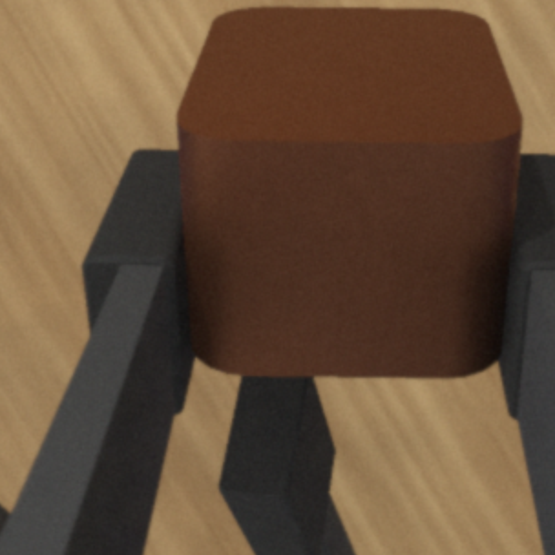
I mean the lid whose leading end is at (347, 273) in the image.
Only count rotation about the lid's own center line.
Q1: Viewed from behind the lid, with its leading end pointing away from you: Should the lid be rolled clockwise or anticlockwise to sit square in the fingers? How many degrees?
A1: 0°
